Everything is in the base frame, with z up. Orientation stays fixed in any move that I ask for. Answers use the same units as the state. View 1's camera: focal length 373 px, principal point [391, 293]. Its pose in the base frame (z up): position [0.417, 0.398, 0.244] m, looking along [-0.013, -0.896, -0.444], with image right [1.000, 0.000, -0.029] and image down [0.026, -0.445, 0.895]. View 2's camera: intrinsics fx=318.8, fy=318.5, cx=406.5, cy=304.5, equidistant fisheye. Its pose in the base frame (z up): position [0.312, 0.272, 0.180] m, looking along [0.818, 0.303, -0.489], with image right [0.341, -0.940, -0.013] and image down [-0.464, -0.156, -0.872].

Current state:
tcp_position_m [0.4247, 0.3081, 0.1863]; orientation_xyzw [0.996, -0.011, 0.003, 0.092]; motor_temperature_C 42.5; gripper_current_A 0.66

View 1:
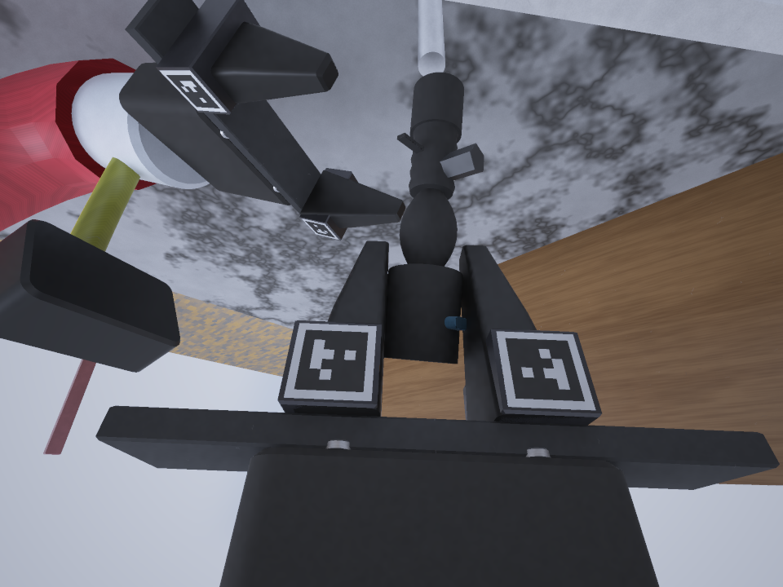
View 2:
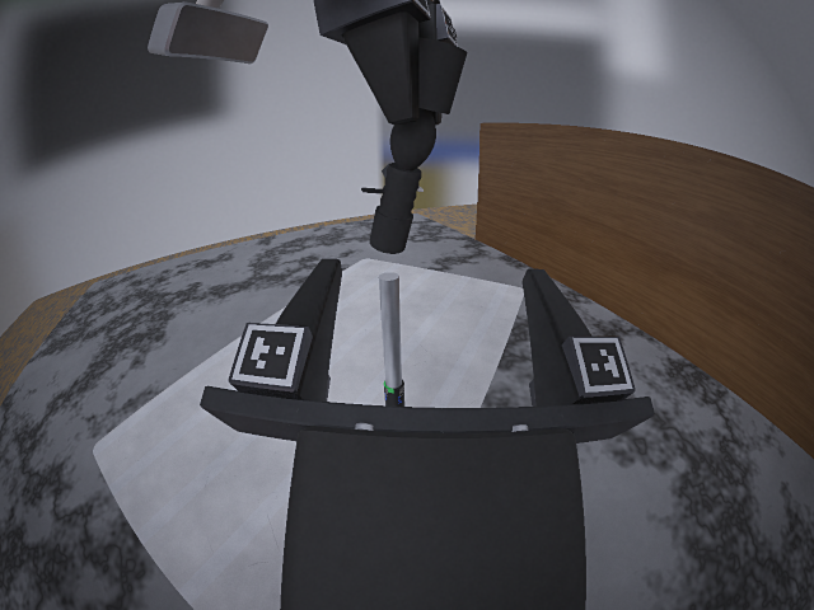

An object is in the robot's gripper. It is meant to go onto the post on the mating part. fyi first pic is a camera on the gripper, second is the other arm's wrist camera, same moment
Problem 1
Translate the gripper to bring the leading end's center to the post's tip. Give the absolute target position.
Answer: [0.4229, 0.3071, 0.1727]
